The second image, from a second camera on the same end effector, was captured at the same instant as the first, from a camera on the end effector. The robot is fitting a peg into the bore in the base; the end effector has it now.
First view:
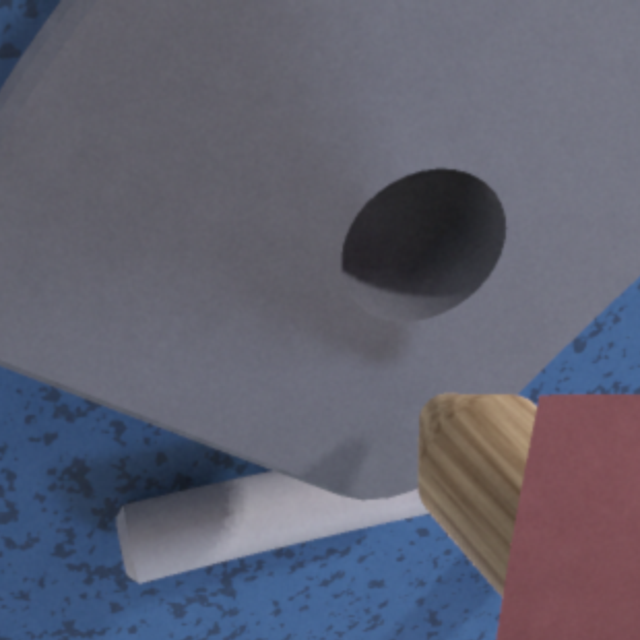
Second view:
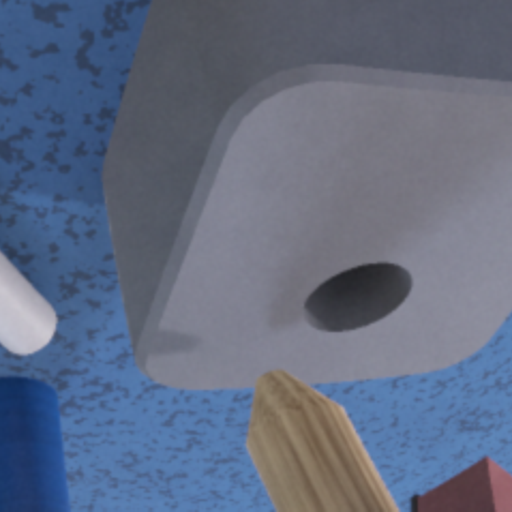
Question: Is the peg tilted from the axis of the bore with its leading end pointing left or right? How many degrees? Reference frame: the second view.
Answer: Left, 5 deg
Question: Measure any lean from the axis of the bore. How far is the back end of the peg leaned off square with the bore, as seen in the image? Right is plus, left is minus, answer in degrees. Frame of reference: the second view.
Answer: 5°
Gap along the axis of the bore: 5.8 mm
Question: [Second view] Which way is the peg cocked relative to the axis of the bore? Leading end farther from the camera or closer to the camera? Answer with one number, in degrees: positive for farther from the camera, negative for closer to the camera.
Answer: -9
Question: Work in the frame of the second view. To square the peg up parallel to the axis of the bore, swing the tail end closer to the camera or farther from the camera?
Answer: Closer
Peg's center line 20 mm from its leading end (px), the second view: x=329, y=496
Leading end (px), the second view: x=270, y=376
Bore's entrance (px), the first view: x=425, y=248
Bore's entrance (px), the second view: x=358, y=299
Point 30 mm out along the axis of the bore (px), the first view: x=559, y=438
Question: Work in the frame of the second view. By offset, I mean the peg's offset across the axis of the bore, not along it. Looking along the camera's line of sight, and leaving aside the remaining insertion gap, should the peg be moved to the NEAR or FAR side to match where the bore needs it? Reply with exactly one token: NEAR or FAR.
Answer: NEAR
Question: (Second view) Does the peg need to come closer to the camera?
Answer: Yes.
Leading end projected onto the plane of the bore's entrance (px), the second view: x=259, y=345
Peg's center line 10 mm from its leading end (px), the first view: x=488, y=465
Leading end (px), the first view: x=437, y=412
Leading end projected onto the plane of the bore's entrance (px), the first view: x=419, y=381
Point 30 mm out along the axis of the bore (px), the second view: x=440, y=471
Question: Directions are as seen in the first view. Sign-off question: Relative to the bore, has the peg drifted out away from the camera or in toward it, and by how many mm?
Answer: Out away from the camera, 14.7 mm
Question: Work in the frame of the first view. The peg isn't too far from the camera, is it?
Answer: Yes, it is.
